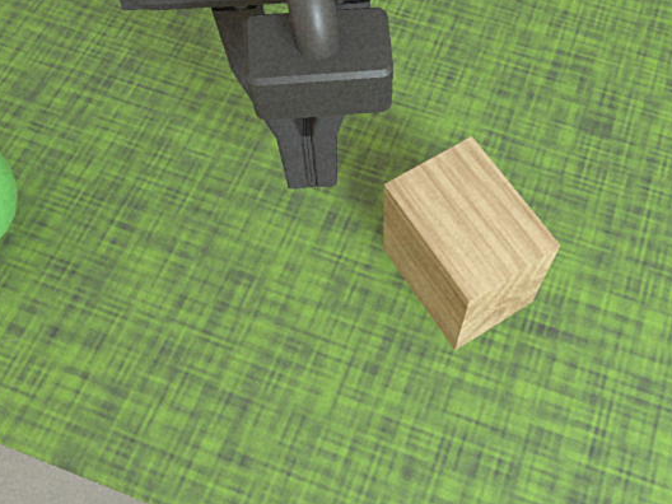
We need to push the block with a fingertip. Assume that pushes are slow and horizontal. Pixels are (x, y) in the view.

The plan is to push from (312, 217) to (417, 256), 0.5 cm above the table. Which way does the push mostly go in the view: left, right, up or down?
right

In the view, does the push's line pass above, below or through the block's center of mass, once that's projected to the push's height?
Through it

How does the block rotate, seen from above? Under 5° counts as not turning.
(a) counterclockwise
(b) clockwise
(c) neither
c
